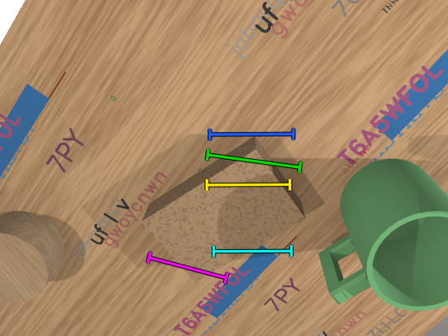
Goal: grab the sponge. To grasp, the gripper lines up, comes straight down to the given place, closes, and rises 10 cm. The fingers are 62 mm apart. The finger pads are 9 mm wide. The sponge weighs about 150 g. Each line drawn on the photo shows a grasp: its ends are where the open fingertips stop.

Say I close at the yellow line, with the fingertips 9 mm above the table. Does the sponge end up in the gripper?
No
